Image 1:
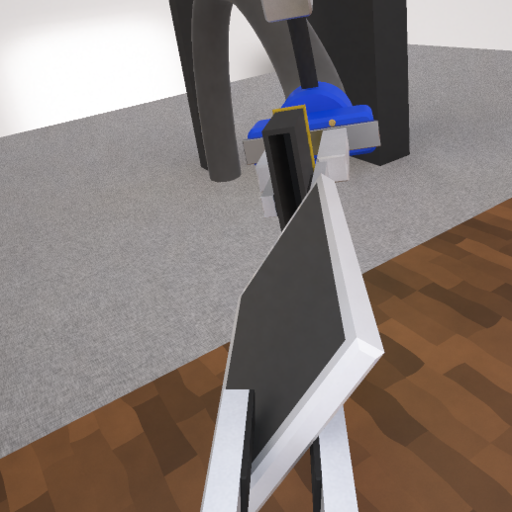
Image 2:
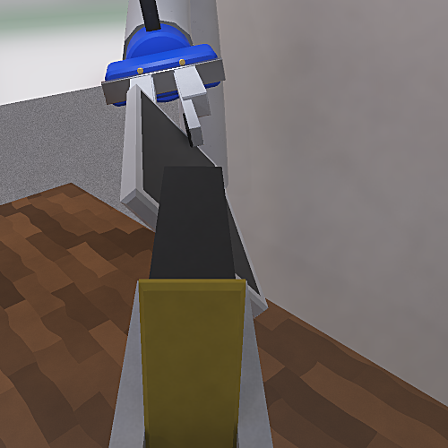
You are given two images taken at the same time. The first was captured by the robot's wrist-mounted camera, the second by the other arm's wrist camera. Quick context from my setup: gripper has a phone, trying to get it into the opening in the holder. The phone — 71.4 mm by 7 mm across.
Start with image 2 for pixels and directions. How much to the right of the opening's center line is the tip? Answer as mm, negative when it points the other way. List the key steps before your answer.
Tip at (200, 261), opening at (192, 287)
Gap along the axis ≈ 21.4 mm
Pushed straight in, it lands at (201, 305)
Its miss has a component of 8.6 px to the right
Scale that way ≈ 3.32 px/mm
Offset = 8.6 / 3.32 = 2.6 mm
So: +2.6

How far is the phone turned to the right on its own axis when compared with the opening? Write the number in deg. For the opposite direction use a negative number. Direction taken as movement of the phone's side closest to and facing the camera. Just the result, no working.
-42

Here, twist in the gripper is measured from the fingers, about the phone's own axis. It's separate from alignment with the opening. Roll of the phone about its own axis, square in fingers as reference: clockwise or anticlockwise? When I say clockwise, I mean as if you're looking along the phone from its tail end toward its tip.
clockwise

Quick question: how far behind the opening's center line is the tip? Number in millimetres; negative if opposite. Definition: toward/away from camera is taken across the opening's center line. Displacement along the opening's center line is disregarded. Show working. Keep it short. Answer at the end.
Image 2: tip at (200, 261), opening at (192, 287)
Image 1: tip at (284, 240), opening at (292, 208)
Let g be the gap along the axis, d the offset away from image 2's camera, and s the offset to the right in image 2
s ≈ 2.6 mm
In image 2 it looks 8.4 mm out along the axis: 0.64 g - 0.77 d + 0.01 s = 8.4
In image 1 it looks 14.9 mm out along the axis: 0.38 g + 0.85 d + 0.37 s = 14.9
Solving: g = 21.3 mm, d = 6.9 mm
So: +6.9

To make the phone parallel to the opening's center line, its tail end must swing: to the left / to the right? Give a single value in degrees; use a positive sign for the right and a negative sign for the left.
+7

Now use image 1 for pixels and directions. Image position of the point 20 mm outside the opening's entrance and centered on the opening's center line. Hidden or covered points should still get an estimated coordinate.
(287, 224)

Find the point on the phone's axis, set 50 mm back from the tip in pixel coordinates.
(283, 296)

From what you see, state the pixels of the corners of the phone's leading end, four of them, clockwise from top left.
(321, 176), (329, 181), (250, 299), (242, 295)

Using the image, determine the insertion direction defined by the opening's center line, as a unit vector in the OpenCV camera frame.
[0.11, -0.34, 0.93]

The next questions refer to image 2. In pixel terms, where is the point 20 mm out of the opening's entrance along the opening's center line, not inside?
(192, 246)

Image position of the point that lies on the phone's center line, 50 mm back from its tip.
(186, 191)

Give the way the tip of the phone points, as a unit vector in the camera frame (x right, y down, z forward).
[0.14, 0.36, -0.92]

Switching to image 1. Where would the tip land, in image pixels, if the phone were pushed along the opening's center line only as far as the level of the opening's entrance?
(289, 222)

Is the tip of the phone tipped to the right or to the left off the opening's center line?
left

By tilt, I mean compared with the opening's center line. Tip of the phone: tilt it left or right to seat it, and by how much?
Right by 6°
